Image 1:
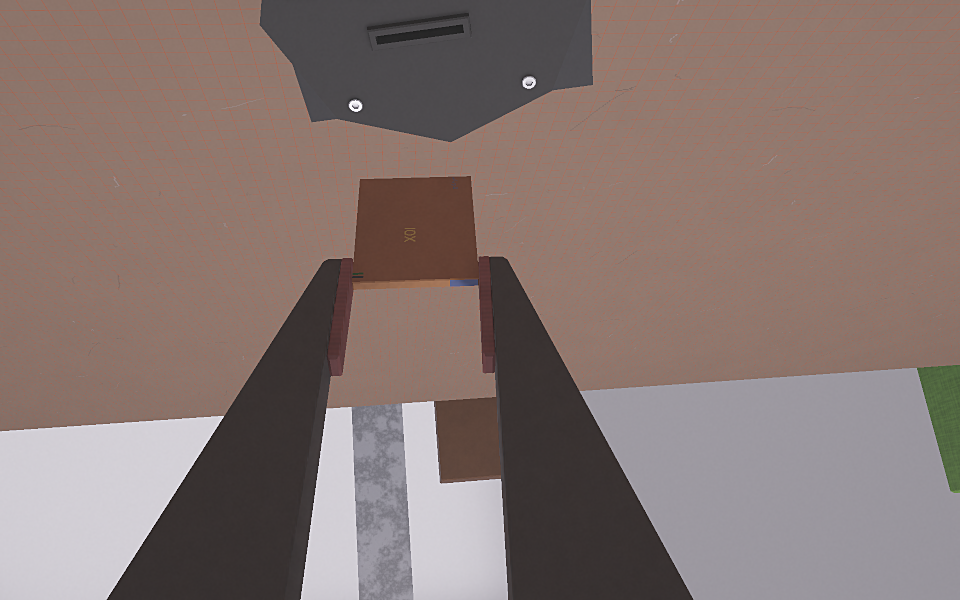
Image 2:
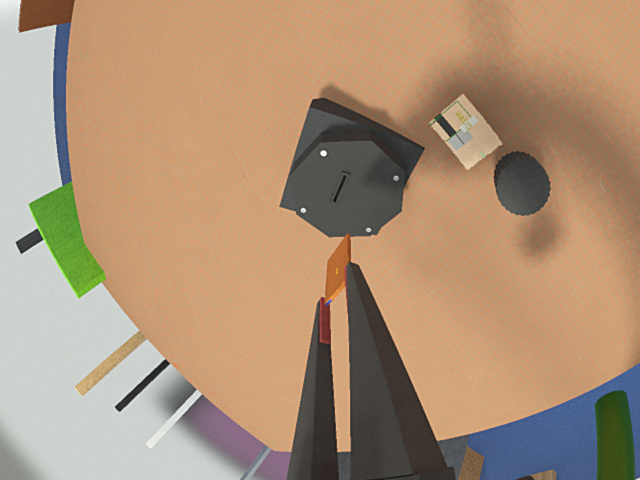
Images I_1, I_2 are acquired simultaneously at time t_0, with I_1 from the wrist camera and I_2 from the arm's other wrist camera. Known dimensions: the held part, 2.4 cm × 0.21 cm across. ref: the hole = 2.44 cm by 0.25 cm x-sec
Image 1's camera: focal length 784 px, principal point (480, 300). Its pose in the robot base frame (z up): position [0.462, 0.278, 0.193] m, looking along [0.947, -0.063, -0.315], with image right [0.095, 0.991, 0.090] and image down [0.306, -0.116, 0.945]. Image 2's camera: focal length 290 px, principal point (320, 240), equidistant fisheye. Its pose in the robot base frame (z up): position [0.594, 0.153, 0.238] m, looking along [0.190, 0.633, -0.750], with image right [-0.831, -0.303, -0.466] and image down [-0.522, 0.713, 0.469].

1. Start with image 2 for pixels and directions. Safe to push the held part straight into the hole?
Not yet. Twist the held part 8 deg anticlockwise, as seen from its rear end. Then guide it straight in.
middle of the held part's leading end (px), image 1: (415, 180)
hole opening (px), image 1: (419, 34)
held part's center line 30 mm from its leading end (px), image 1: (416, 277)
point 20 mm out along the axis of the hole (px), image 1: (418, 72)
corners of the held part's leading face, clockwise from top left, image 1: (359, 178), (470, 175), (470, 183), (360, 186)
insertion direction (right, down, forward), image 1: [-0.04, -0.72, 0.69]
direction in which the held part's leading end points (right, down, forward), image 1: [-0.06, -0.72, 0.69]
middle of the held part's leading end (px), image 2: (338, 248)
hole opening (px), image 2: (339, 189)
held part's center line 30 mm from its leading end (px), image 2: (337, 289)
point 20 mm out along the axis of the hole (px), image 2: (339, 203)
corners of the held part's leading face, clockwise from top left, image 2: (347, 233), (350, 234), (330, 261), (327, 260)
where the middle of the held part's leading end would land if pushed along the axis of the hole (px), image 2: (339, 189)
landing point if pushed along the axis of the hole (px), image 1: (419, 34)
